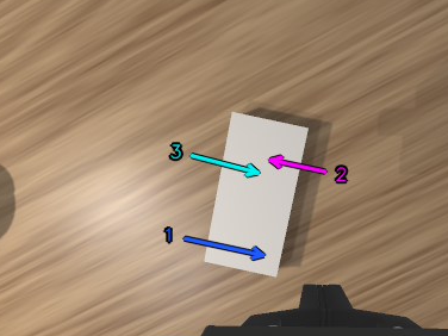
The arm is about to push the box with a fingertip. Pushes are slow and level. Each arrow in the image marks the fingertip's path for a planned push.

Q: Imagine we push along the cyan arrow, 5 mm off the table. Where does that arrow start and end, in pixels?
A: From (192, 155) to (257, 172)

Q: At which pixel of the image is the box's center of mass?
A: (256, 195)

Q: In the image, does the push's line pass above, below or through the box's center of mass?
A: Above it

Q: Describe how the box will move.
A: It slides, and turns clockwise by about 25° (seen from above).
